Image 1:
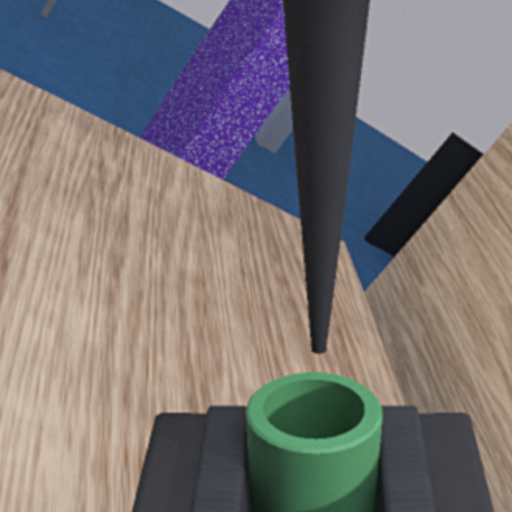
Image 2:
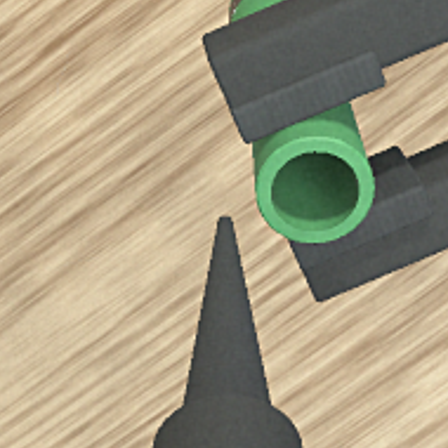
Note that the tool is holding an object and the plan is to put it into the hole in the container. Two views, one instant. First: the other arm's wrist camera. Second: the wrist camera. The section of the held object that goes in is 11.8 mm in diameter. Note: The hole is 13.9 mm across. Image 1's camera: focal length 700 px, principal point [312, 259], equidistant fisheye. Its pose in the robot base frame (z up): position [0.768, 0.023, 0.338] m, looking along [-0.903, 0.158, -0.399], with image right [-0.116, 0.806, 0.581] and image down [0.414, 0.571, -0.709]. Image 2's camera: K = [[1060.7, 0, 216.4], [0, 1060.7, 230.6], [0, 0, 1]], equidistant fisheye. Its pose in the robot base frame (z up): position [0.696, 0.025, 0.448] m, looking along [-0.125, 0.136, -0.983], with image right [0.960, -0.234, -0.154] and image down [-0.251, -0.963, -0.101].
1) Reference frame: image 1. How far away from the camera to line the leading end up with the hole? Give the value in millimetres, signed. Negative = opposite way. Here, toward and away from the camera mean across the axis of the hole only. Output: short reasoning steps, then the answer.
Image 1: leading end at [318, 350], hole at [314, 407]
Image 2: leading end at [225, 221], hole at [315, 192]
Let g be the gap along the axis, d the offset away from image 1's camera, and s the offset to the right in image 1
s ≈ 0.5 mm
In image 1 it looks 8.9 mm out along the axis: 0.81 g + 0.59 d = 8.9
In image 2 it looks -14.7 mm across the axis (right is positive): -0.98 d - 0.18 s = -14.7
Solving: g = 0.1 mm, d = 14.9 mm
Answer: -14.9
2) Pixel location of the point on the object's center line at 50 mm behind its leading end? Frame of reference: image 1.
[326, 14]
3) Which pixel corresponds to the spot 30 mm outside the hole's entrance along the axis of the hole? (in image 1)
[318, 196]
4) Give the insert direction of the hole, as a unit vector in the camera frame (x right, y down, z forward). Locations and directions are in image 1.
[-0.01, 0.91, 0.41]
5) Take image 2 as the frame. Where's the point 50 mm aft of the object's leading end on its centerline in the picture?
[227, 421]
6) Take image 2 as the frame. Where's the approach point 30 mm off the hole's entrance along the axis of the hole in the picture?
[333, 294]
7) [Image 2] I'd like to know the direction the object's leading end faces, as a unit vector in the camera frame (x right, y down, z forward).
[0.00, -0.47, 0.88]
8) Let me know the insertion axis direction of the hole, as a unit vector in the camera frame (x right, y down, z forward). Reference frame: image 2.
[0.00, -0.47, 0.88]
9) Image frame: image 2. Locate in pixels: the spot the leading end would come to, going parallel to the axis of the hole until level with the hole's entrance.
[225, 221]
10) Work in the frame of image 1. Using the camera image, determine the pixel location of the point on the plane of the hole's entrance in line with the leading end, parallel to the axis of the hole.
[318, 350]
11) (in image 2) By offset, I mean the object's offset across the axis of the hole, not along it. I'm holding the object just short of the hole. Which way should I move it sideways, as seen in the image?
Right.
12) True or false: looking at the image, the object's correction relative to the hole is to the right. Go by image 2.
True
